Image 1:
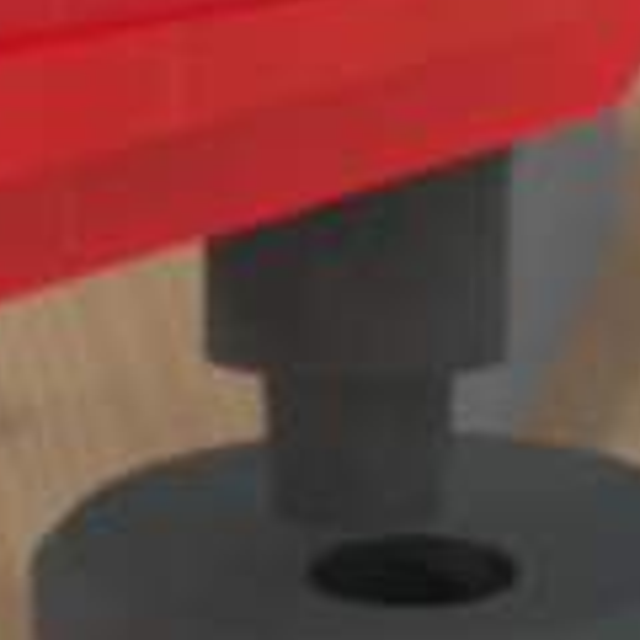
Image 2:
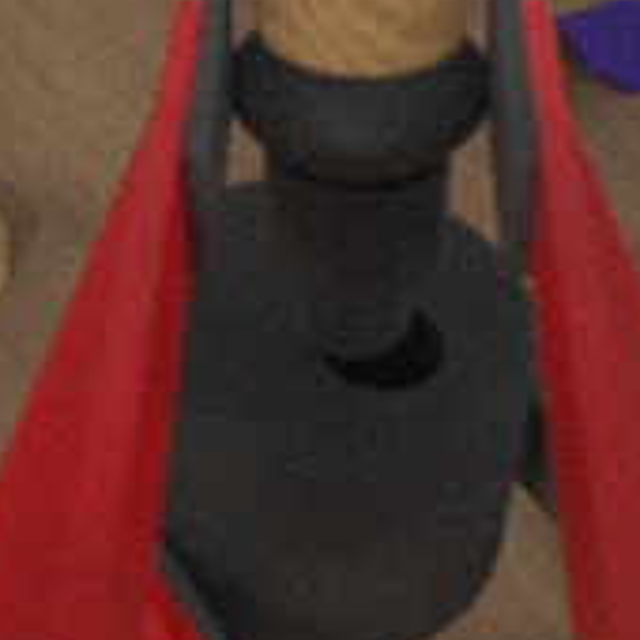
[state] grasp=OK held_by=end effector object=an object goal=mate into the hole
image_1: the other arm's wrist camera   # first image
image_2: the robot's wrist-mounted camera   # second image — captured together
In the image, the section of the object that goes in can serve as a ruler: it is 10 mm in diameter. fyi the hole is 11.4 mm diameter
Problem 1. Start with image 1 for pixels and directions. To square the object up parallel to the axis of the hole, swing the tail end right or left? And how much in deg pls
0 degrees
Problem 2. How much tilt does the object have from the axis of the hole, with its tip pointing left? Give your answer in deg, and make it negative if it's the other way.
0
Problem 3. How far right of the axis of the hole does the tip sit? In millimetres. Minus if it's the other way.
-2.8
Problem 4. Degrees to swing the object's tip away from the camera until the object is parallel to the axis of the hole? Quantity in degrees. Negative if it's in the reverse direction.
6
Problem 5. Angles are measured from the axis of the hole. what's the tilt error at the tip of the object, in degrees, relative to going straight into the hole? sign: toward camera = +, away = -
+6°
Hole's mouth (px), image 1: (411, 569)
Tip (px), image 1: (358, 509)
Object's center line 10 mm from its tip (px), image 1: (357, 321)
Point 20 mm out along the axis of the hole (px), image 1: (412, 193)
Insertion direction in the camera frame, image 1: [0.00, 0.91, 0.41]
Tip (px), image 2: (352, 323)
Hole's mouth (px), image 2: (380, 344)
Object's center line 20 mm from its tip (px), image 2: (358, 133)
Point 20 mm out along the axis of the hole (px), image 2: (401, 170)
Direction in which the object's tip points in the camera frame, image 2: [-0.03, 0.89, 0.46]
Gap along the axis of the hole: 3.1 mm
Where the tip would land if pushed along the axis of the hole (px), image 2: (349, 348)
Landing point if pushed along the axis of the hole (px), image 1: (358, 563)
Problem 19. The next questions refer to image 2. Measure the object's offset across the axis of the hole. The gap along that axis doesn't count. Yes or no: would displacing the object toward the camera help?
No
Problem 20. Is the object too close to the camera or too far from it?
Too close
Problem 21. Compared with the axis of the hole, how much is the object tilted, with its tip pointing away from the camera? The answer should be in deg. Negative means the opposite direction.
-5
